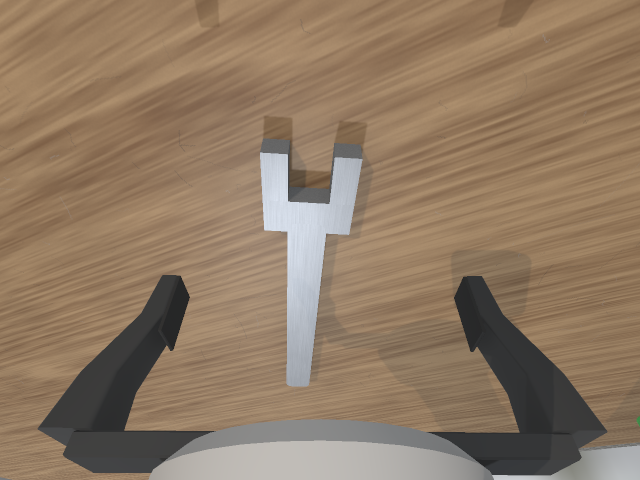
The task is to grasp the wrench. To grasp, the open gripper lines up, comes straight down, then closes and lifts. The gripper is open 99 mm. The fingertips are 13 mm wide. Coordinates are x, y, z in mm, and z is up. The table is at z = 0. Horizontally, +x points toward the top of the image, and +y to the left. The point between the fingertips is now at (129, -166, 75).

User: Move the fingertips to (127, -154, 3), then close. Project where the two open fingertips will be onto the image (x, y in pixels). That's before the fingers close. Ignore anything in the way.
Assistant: (201, 173) and (397, 173)

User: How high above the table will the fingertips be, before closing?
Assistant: 3 mm

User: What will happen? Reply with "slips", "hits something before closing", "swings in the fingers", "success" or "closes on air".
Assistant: swings in the fingers
